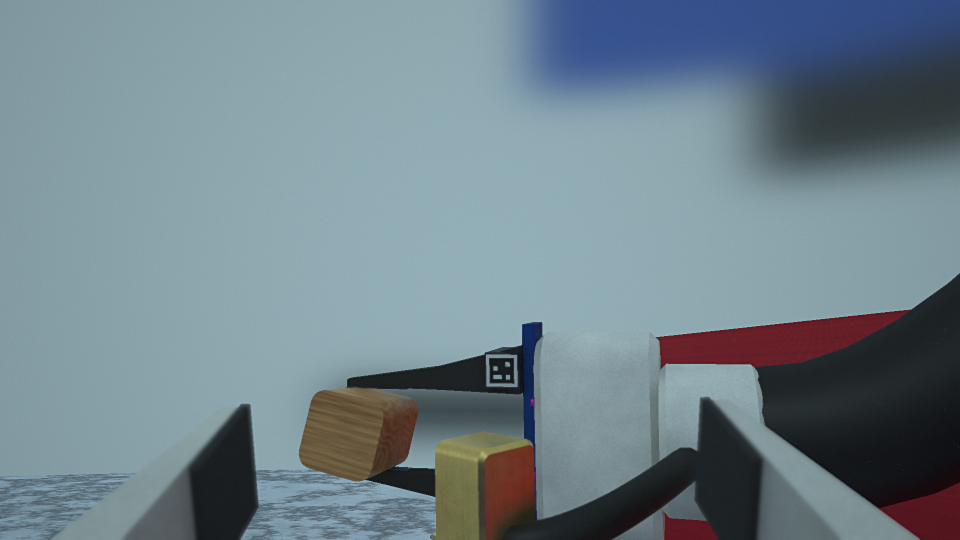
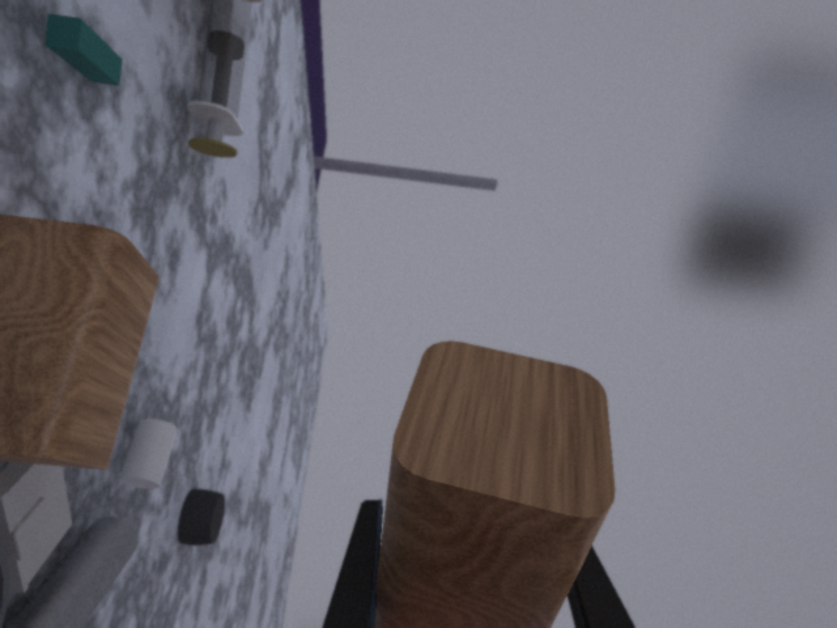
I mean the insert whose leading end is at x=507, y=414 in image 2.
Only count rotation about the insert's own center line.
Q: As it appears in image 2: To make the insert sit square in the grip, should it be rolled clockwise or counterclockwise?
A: counterclockwise
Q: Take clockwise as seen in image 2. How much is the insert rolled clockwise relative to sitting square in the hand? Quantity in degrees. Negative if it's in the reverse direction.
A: +13
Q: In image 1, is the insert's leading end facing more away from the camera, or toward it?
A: toward
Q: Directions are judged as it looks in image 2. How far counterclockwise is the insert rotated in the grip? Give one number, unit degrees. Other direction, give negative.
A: -13
